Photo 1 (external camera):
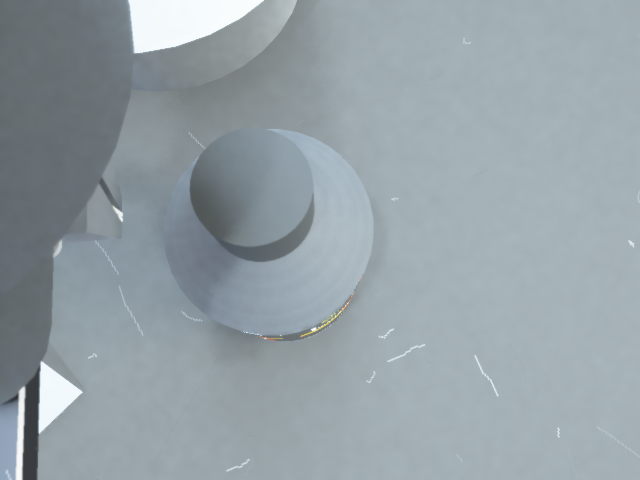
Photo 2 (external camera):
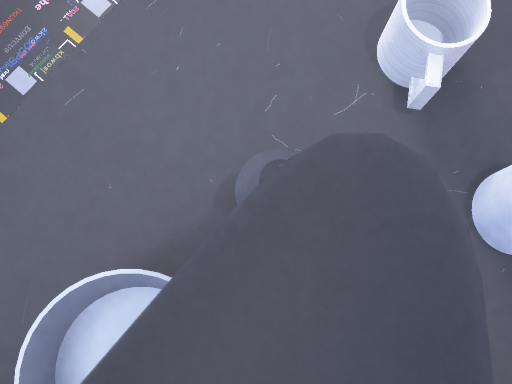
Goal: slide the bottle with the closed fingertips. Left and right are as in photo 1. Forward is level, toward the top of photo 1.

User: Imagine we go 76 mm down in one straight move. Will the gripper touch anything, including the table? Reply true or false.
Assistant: true
